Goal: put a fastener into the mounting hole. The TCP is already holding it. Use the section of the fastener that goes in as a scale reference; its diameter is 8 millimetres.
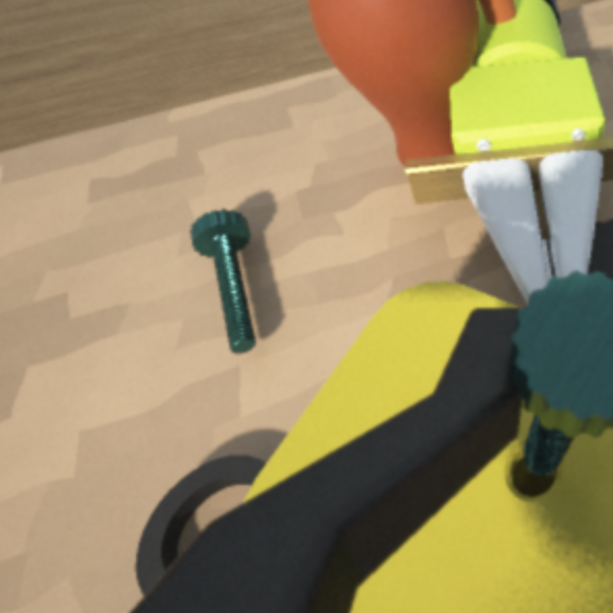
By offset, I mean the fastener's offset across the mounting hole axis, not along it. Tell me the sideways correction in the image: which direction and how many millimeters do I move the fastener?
Left, 2.0 mm

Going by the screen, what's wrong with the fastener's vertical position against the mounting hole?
It's high

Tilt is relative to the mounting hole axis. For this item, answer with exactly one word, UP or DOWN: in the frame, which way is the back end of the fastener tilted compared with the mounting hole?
DOWN

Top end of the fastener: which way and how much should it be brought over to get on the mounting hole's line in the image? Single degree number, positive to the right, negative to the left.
-9°

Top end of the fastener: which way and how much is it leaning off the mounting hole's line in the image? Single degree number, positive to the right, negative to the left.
9°

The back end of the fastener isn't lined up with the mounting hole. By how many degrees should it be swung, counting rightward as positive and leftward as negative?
-9°
